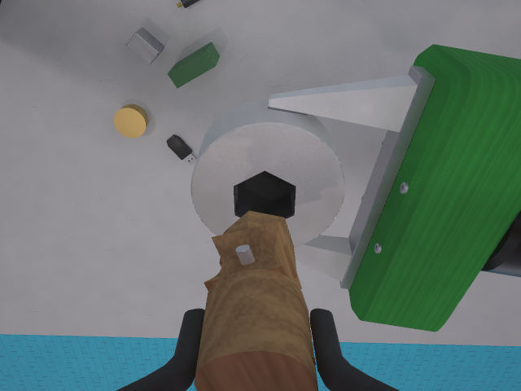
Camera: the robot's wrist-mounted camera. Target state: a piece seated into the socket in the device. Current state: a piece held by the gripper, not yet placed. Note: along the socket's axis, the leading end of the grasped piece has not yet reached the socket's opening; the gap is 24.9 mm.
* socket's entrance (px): (264, 201)
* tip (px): (259, 237)
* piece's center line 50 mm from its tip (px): (258, 350)
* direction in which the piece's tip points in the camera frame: [0.00, -0.56, 0.83]
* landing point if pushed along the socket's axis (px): (259, 201)
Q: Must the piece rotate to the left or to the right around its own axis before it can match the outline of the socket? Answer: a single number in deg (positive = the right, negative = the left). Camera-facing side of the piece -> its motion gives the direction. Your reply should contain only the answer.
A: 16
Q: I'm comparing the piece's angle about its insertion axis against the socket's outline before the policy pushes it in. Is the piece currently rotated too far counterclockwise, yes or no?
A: Yes.
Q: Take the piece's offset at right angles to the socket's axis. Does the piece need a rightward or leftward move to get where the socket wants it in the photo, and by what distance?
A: Rightward, 2 mm
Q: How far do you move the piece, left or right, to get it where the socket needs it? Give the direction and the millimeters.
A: 2 mm right
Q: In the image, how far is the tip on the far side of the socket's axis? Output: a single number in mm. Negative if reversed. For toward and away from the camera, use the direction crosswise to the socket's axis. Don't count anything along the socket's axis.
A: 0
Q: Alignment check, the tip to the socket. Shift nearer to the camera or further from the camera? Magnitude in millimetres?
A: 0 mm
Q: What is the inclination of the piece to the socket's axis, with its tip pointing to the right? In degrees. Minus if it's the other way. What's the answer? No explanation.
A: 0
